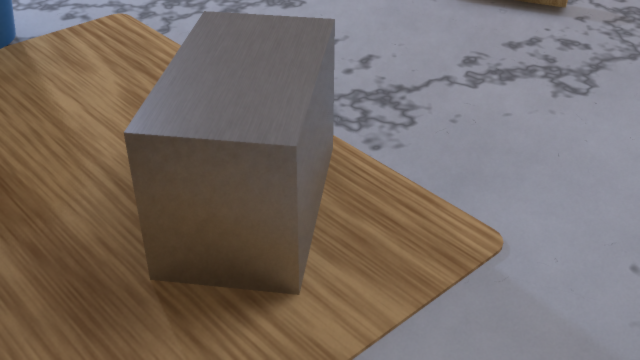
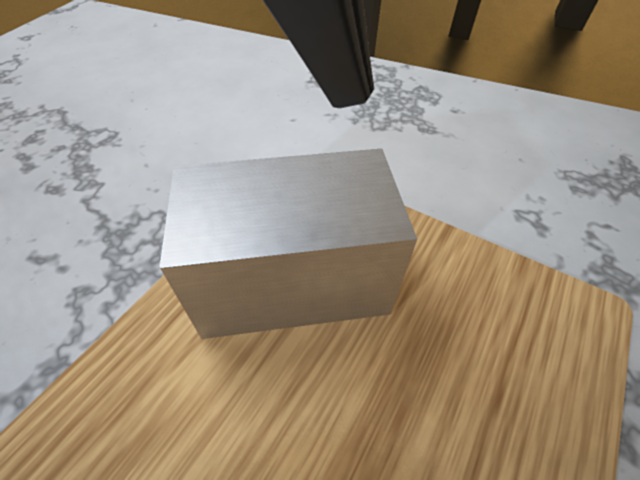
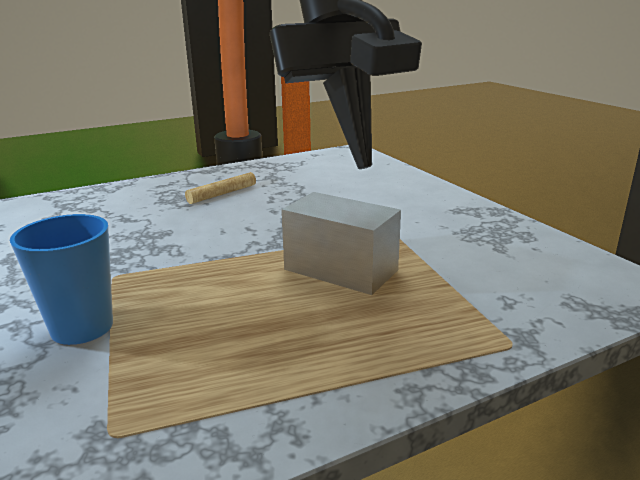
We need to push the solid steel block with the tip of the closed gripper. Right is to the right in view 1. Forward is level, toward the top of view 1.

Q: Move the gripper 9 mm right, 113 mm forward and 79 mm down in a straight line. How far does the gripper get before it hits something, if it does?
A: About 83 mm
